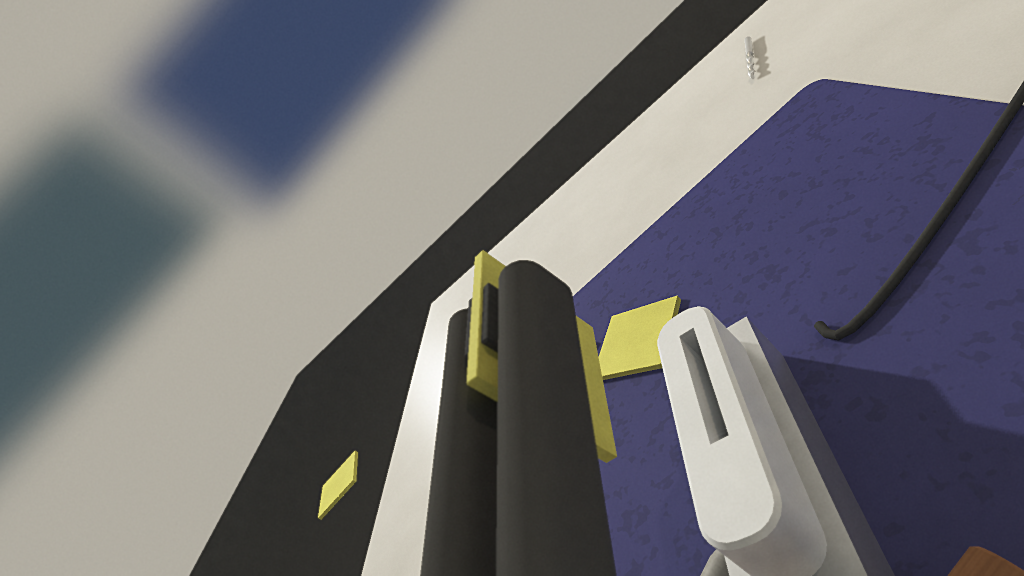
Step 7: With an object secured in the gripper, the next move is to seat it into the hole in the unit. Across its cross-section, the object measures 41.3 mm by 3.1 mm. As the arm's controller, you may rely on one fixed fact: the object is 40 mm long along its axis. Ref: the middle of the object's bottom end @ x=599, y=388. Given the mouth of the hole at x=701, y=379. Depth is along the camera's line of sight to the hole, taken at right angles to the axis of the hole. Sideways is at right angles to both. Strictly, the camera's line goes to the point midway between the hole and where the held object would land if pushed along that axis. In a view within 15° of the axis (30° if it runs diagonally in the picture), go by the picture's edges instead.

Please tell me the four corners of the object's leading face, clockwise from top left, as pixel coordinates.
x=585, y=334, x=593, y=327, x=617, y=457, x=607, y=463
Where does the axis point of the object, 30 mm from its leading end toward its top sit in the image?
x=509, y=330
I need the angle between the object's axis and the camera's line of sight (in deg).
52°
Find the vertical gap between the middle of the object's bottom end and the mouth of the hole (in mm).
30.9 mm
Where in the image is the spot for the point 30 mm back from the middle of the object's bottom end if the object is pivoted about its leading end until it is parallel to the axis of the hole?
x=514, y=316
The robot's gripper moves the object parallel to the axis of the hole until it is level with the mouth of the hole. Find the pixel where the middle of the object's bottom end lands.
x=674, y=450
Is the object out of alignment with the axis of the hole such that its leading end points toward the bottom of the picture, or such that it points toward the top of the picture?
up
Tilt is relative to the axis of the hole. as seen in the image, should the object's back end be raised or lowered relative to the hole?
it should be raised.
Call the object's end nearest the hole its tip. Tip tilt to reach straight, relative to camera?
5° toward the camera.
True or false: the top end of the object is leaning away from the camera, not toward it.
False
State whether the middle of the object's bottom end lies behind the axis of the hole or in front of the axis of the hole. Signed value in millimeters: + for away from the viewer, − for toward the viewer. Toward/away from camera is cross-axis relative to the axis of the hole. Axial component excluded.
-11.1
